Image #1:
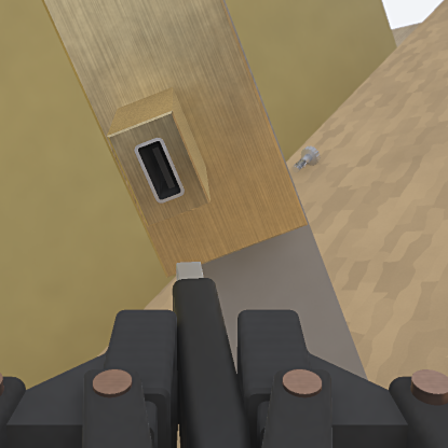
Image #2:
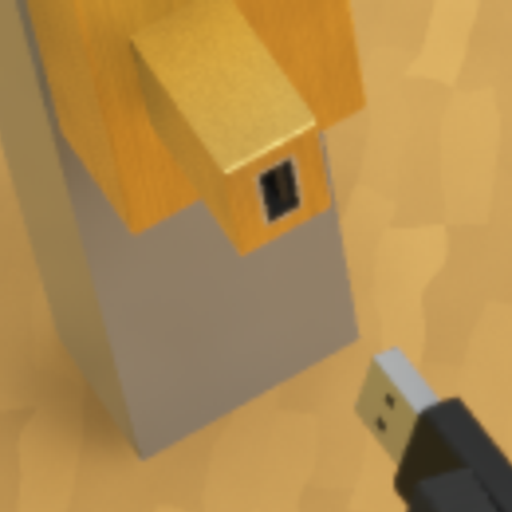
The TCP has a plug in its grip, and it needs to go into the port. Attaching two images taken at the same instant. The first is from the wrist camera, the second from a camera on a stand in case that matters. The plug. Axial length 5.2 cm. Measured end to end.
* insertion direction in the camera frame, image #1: [-0.04, -0.25, 0.97]
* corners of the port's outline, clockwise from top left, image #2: [258, 175], [290, 157], [300, 205], [268, 223]
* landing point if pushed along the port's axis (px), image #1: [186, 238]
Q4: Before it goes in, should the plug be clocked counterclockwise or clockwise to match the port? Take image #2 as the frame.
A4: counterclockwise
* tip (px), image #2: [375, 377]
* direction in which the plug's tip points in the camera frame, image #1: [-0.10, -0.25, 0.96]
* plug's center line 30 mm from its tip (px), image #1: [204, 396]
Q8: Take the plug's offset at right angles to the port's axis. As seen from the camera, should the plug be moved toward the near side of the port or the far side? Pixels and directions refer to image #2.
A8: near
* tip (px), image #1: [188, 291]
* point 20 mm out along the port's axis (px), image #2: [355, 298]
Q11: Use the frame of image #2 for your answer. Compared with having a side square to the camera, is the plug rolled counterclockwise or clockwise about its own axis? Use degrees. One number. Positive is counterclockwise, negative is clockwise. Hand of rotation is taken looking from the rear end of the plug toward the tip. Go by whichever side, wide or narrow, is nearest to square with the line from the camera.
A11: -35
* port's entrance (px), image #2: [279, 190]
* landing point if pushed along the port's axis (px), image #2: [289, 254]
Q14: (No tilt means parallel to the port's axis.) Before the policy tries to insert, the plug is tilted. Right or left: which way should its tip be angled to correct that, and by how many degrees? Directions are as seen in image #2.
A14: Right, 3 degrees
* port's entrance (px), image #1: [159, 170]
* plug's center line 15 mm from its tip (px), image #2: [436, 456]
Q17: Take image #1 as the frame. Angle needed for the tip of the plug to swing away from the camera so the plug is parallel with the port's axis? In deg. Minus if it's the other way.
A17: 0
